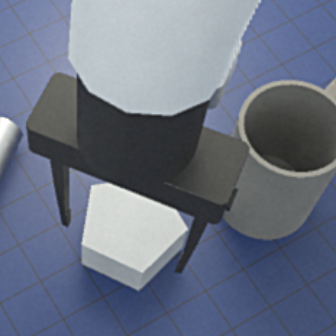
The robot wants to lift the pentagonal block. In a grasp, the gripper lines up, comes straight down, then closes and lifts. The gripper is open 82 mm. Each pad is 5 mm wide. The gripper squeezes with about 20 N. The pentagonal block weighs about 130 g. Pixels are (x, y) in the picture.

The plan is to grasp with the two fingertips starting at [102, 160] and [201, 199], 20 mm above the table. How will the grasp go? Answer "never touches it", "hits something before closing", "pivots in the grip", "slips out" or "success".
never touches it
